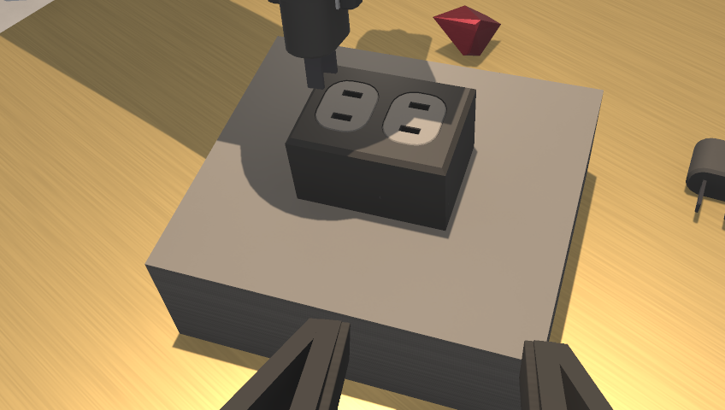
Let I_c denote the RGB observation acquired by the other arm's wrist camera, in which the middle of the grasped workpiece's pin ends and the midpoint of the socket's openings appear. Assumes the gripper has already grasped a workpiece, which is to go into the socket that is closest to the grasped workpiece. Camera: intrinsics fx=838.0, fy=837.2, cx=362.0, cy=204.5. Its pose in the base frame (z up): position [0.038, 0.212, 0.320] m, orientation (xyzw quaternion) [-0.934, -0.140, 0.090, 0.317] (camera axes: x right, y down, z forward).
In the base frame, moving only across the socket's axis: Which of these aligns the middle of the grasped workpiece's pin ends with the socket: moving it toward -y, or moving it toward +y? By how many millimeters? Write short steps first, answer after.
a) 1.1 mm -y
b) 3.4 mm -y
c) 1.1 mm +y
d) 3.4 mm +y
Move to the right ≈ 7.7 mm, along [0.90, 0.43, 0.00]
Move further from the camera ≈ 0.1 mm, along [-0.43, 0.90, 0.00]
y: 7.7 × 0.43 + 0.1 × 0.9 = 3.4 mm
Answer: d

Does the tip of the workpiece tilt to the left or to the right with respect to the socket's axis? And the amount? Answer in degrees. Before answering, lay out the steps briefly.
Tip at [323, 80]
30 mm back along its center line: [314, 4]
If it were straight, that would be at [312, 16]
The difference has a component of 2.8 px to the right
At about 2.87 px/mm, that's 2.8 / 2.87 = 1.0 mm
Its back end leans asin(1.0 / 30) = 2° that way, so its tip points to the left
Answer: Left, 2°

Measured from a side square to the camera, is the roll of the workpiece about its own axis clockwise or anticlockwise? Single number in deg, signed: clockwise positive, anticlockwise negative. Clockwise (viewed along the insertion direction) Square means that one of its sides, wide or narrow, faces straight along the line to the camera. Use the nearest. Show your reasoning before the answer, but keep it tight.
Across its tip, its midline runs from [315, 79] to [330, 81]
Square to the camera, that would run from [314, 81] to [331, 79]
So it's rolled about 26° clockwise
Answer: 26

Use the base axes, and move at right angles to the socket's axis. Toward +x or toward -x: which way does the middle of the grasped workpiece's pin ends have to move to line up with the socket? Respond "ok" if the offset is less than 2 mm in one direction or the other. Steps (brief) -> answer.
Move to the right ≈ 7.7 mm, along [0.90, 0.43, 0.00]
Move further from the camera ≈ 0.1 mm, along [-0.43, 0.90, 0.00]
x: 7.7 × 0.9 + 0.1 × -0.43 = 6.9 mm
Answer: +x

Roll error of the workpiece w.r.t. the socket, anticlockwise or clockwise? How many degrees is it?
Clockwise, 1°

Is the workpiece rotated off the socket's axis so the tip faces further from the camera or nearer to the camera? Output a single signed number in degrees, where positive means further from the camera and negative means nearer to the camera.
-15

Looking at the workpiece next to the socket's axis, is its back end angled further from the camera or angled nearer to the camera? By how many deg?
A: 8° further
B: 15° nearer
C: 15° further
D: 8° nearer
C

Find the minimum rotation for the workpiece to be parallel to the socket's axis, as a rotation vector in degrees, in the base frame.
[15, 5, 0]

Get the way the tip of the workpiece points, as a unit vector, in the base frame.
[0.09, -0.25, -0.96]
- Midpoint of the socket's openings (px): [347, 105]
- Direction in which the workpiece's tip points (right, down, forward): [0.08, 0.81, 0.59]
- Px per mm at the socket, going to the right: 2.6
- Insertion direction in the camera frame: [0.08, 0.62, 0.78]
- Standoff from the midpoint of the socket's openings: 14.8 mm
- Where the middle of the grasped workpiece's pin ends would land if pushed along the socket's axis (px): [327, 108]
